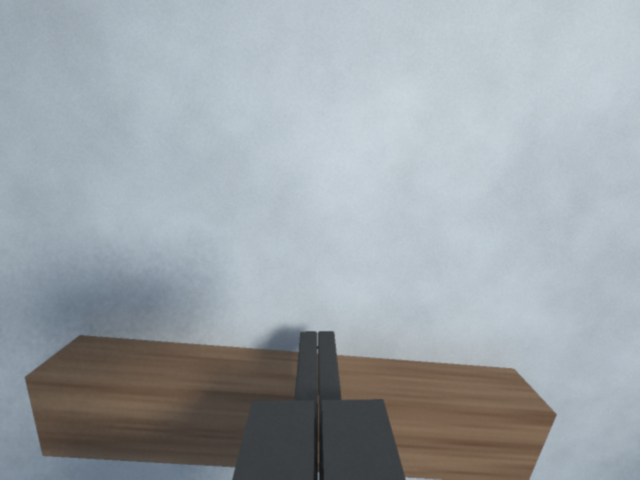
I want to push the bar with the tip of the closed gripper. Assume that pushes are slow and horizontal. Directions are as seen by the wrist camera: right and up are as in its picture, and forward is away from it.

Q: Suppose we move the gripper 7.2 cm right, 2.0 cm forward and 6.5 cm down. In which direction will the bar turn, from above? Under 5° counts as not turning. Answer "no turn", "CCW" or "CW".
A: CW
